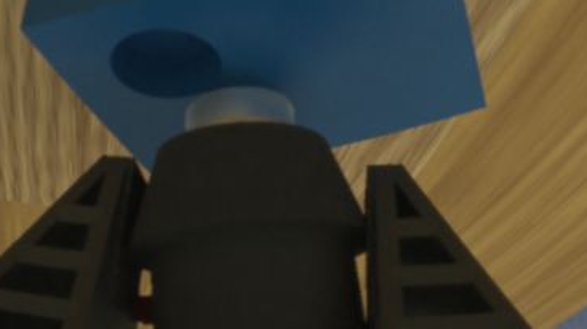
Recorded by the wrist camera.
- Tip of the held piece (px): (239, 109)
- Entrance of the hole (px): (166, 65)
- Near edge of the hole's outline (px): (164, 29)
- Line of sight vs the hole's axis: 52.1 degrees
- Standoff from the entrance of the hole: 3.6 mm
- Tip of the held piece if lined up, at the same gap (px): (165, 83)
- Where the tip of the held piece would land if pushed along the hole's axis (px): (238, 92)
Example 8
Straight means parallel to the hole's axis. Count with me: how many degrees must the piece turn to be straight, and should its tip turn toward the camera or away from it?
9.1 degrees, away from the camera.
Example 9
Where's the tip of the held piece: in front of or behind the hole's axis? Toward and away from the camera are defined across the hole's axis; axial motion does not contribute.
Behind
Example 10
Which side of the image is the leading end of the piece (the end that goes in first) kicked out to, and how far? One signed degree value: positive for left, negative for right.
2.1°
